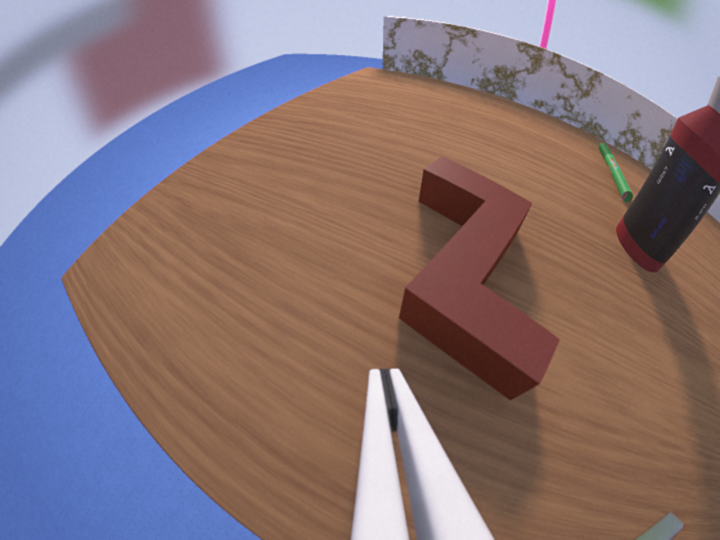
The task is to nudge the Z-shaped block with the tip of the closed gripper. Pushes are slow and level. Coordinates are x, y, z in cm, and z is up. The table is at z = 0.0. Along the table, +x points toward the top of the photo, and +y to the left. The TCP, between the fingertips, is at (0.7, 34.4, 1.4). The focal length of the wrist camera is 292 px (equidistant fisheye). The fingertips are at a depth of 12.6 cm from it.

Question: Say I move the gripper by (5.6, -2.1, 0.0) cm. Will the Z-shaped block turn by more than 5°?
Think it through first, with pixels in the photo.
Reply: The push goes from (384, 378) to (416, 278).
In the photo, it goes mostly up.
The center of mass is at (476, 253).
The push's line passes left of the center of mass.
Pushing up, left of the center of mass, turns it clockwise.
Answer: Yes.
